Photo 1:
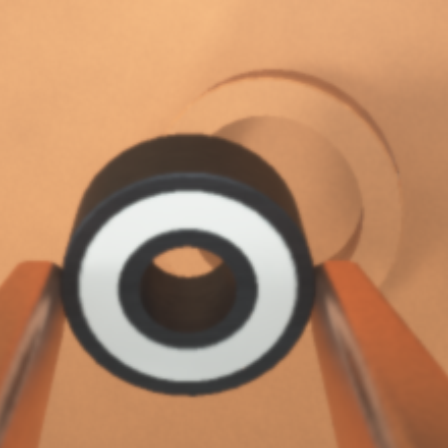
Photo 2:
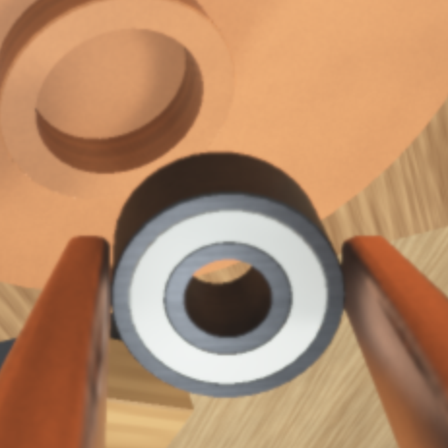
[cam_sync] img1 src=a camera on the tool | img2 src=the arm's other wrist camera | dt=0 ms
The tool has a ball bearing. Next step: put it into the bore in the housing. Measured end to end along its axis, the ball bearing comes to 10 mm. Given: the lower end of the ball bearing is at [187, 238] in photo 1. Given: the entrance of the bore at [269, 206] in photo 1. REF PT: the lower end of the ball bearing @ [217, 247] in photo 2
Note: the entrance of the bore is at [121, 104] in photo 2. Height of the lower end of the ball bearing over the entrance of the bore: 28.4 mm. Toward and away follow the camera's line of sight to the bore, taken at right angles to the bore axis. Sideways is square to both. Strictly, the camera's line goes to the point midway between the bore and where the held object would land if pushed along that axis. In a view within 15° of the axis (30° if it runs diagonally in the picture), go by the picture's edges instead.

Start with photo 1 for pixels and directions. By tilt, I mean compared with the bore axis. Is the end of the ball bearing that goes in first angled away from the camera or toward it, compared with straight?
toward
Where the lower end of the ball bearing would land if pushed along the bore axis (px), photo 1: [230, 173]
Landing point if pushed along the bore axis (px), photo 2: [158, 121]
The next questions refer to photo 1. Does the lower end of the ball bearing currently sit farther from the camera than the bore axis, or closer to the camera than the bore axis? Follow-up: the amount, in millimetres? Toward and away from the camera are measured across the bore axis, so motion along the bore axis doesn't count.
Closer, 1 mm
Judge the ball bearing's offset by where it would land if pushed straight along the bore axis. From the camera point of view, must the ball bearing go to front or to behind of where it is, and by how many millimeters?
To behind, 1 mm
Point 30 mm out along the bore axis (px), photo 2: [175, 240]
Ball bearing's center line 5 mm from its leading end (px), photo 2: [222, 272]
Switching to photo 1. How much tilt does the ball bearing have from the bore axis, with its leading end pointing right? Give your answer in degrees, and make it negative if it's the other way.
-18
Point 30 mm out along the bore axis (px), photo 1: [237, 289]
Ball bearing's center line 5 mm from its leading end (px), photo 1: [187, 263]
